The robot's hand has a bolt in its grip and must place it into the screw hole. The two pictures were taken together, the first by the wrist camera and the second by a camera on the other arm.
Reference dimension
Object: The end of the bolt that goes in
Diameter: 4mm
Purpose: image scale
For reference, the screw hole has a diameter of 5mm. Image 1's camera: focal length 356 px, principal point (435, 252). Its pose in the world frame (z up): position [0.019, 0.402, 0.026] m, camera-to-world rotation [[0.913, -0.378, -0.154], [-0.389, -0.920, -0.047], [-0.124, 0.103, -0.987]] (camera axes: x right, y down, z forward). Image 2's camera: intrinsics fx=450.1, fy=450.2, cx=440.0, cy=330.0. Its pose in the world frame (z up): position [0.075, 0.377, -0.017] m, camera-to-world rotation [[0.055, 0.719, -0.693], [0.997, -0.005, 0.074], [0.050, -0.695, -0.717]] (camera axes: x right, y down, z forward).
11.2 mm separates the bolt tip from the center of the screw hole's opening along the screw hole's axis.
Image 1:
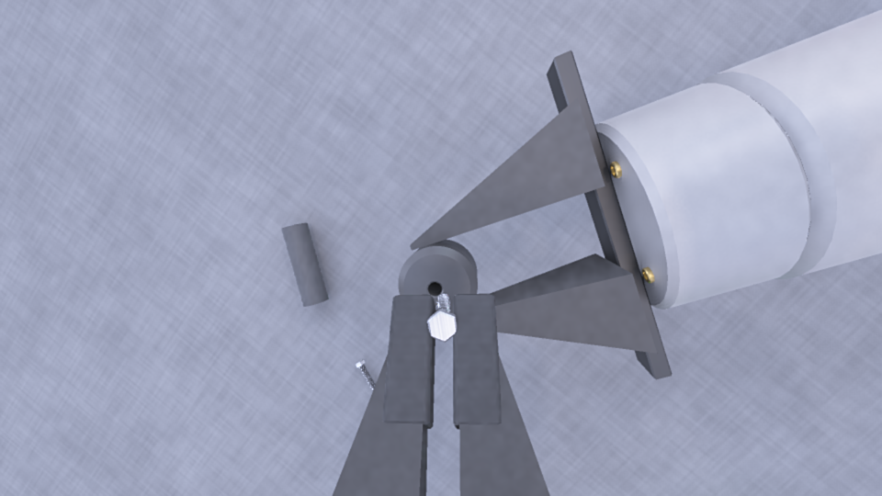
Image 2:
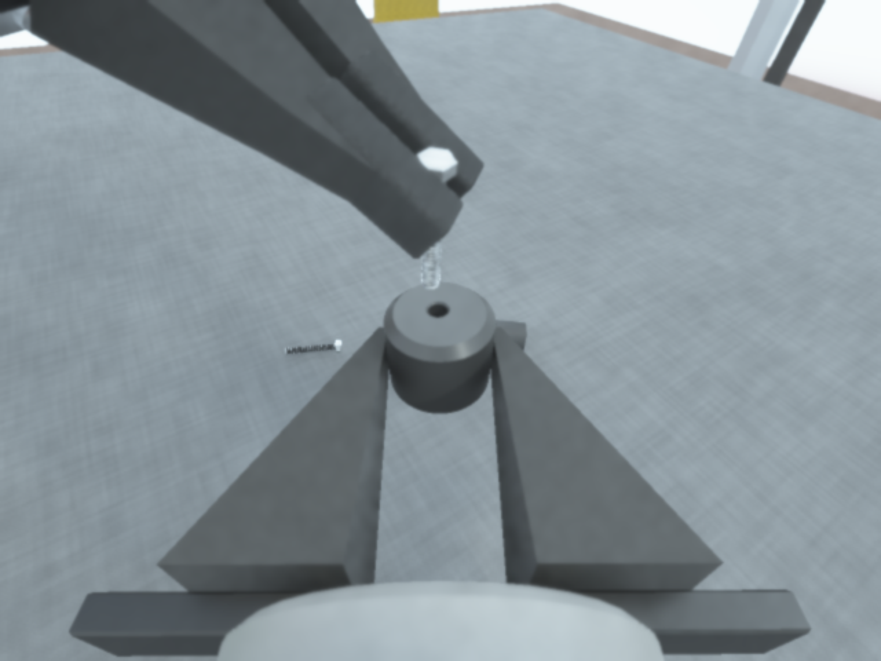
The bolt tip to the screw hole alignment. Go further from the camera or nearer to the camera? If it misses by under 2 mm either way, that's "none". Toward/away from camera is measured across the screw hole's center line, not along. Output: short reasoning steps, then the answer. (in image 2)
Image 2: tip at (430, 283), screw hole at (437, 309)
Image 1: tip at (443, 299), screw hole at (434, 289)
Let g be the gap along the axis, d the offset away from image 2's camera, and s the offset to the right in image 2
s ≈ -1.6 mm
In image 2 it looks 5.7 mm out along the axis: 0.73 g + 0.68 d + 0.01 s = 5.7
In image 1 it looks 3.7 mm across the axis (right is positive): -0.72 d - 0.7 s = 3.7
Solving: g = 11.2 mm, d = -3.6 mm
So: Further
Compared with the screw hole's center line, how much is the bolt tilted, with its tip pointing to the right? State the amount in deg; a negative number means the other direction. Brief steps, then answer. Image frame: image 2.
Tip at (430, 283)
30 mm back along its center line: (435, 158)
If it were straight, that would be at (427, 149)
The difference has a component of 8.3 px to the right
At about 5.86 px/mm, that's 8.3 / 5.86 = 1.4 mm
Its back end leans asin(1.4 / 30) = 3° that way, so its tip points to the left
So: -3
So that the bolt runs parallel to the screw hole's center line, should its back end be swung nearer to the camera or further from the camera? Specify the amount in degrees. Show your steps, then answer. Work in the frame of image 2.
If it were straight, the bolt would be seen about 50° from end-on
It's seen about 44° from end-on
Its back end leans 50 - 44 = 6° nearer to the camera, so its tip points further from the camera
So: 6° further
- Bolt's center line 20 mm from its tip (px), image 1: (442, 316)
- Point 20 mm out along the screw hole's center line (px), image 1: (427, 307)
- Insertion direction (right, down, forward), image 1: [0.11, -0.15, 0.98]
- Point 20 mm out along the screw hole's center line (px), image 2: (437, 240)
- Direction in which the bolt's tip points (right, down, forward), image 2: [-0.05, 0.62, 0.78]
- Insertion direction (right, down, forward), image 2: [0.00, 0.70, 0.72]
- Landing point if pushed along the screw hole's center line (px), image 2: (431, 319)
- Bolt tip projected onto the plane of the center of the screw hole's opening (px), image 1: (446, 290)
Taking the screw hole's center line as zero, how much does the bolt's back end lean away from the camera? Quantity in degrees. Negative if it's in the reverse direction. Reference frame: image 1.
-6
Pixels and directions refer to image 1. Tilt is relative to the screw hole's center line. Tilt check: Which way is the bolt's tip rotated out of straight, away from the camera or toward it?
The tip is rotated 6° away from the camera.
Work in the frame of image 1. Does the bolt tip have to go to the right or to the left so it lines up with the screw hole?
Left
